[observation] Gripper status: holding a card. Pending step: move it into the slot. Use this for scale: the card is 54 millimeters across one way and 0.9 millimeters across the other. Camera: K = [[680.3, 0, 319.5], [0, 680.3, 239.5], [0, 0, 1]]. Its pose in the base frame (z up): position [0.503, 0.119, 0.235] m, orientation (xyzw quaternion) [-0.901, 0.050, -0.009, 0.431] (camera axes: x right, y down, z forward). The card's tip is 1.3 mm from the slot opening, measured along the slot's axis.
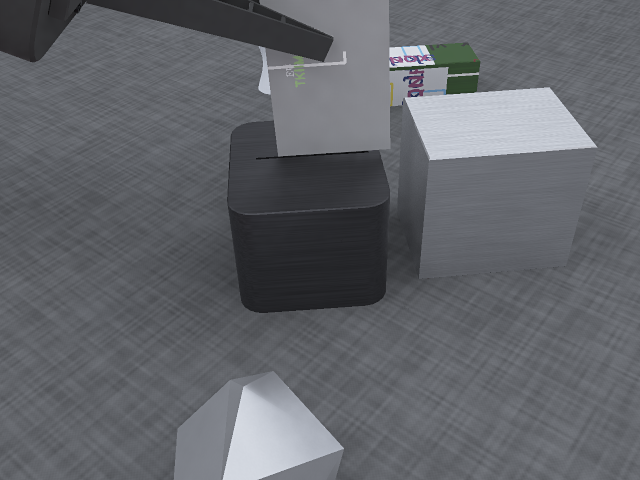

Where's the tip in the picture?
[334, 152]
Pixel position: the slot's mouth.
[312, 155]
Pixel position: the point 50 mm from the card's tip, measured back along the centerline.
[327, 52]
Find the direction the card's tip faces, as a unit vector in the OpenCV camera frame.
[0.07, 0.80, 0.59]
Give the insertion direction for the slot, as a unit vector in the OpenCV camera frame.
[0.03, 0.78, 0.63]
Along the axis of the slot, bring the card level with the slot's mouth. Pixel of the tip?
[334, 154]
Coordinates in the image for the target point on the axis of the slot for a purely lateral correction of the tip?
[312, 152]
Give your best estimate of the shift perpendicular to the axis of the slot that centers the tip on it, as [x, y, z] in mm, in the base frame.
[-10.4, 1.2, 0.0]
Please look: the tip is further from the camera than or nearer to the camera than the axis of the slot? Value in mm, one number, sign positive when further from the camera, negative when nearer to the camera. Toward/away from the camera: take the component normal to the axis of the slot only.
-0.3
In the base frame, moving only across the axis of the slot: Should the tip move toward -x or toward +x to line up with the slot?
-x
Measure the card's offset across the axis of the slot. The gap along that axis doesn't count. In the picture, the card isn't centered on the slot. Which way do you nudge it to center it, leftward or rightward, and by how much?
Leftward, 10.5 mm
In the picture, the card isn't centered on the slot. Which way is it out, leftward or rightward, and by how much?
Rightward, 10.5 mm
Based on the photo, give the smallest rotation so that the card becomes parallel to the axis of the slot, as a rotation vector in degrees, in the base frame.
[3, 2, 0]
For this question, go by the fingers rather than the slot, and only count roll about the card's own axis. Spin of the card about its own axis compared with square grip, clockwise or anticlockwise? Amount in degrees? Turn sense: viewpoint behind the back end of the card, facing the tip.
0°
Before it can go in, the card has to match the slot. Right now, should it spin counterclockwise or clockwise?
counterclockwise
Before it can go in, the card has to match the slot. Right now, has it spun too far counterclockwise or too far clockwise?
clockwise
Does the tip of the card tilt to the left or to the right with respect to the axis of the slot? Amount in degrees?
right, 2°
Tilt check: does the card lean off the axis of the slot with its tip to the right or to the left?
right
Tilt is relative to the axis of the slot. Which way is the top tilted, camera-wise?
Away from the camera.
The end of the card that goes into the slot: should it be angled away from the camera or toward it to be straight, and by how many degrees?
Away from the camera, 3°
